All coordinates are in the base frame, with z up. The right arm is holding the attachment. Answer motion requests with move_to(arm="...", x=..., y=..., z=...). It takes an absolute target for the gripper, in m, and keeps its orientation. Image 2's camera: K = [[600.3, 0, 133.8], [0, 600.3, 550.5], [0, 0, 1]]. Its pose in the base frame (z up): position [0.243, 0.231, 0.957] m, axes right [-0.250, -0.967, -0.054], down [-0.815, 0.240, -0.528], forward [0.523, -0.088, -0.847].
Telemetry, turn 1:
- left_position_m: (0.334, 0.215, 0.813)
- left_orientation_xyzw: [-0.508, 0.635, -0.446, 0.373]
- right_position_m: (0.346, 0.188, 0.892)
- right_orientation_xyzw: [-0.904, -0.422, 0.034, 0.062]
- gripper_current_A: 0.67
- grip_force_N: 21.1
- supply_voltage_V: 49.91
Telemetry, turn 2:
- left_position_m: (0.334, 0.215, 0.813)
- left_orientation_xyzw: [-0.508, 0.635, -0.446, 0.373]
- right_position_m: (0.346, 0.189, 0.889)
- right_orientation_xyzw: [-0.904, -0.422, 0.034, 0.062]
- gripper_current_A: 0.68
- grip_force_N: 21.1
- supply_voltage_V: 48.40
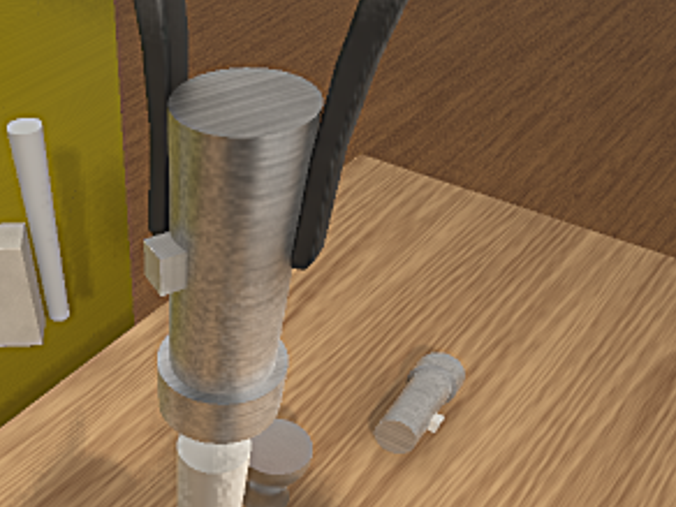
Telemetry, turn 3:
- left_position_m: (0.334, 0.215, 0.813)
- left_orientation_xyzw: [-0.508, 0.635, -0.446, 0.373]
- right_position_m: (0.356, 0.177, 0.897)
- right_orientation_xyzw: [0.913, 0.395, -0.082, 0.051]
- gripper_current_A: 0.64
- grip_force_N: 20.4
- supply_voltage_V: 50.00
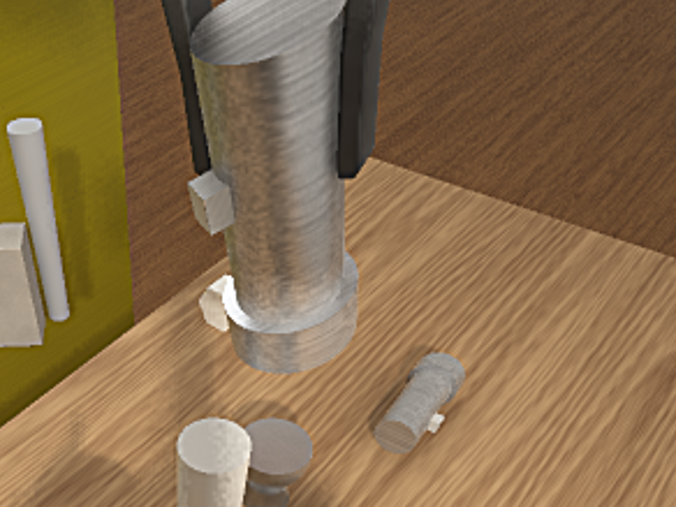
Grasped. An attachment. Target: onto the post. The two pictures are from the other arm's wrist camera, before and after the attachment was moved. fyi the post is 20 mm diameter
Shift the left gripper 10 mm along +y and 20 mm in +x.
move_to(arm="left", x=0.354, y=0.225, z=0.813)

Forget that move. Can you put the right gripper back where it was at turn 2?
move_to(arm="right", x=0.346, y=0.189, z=0.889)
